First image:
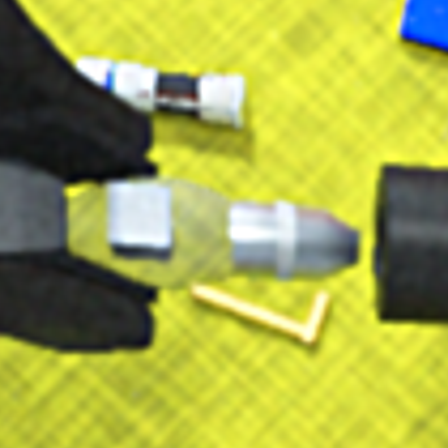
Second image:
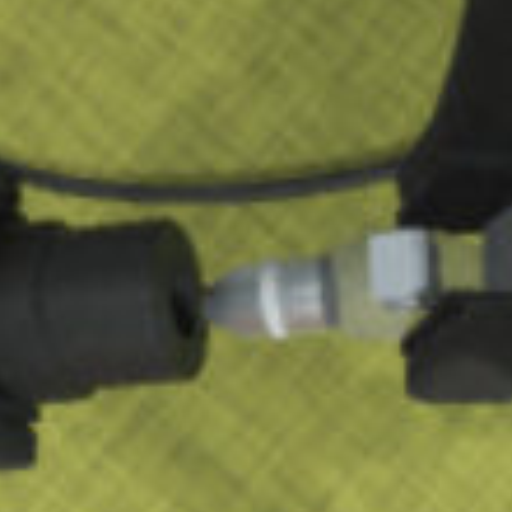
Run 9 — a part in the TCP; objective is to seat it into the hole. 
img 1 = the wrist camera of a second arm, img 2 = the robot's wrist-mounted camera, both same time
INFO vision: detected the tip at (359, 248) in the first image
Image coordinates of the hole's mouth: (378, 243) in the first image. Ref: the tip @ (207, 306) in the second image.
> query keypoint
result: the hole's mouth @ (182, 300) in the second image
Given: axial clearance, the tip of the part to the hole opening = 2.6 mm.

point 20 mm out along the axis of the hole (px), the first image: (236, 235)
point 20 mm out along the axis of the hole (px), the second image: (319, 286)
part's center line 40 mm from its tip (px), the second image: (482, 274)
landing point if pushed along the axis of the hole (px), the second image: (190, 307)
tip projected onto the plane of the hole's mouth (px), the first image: (376, 249)
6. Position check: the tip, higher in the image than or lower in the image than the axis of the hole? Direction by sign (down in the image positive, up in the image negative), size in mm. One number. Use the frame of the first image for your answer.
0.7
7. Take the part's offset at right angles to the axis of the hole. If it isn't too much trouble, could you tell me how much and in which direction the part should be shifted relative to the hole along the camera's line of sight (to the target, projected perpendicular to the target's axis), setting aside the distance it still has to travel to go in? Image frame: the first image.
3.1 mm toward the camera
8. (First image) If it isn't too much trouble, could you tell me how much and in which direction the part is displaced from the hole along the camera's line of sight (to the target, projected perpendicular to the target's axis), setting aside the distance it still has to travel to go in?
3.1 mm away from the camera
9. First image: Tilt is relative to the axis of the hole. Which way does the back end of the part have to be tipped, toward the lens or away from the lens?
Away from the lens
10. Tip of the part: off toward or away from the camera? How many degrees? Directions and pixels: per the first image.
Away, 2°
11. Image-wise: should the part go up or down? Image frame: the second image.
Up
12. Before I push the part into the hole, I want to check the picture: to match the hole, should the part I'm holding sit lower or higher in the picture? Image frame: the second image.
higher
